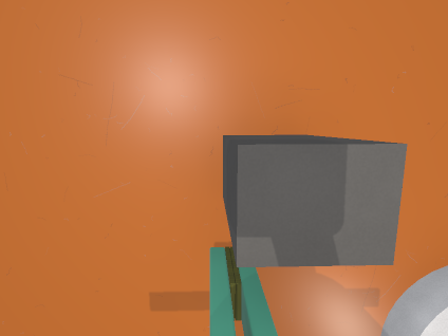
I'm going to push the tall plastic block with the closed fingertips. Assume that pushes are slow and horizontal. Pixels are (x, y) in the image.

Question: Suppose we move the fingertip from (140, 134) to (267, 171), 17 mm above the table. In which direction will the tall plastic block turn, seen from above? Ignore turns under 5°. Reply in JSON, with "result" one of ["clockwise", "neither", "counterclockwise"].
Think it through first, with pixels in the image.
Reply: In the image, it goes mostly right.
The center of mass is at (282, 180). Projected to the push's height, it's at (270, 171).
The push's line passes through the center of mass.
Pushing right, through the center of mass, slides it with almost no turn.
Answer: {"result": "neither"}
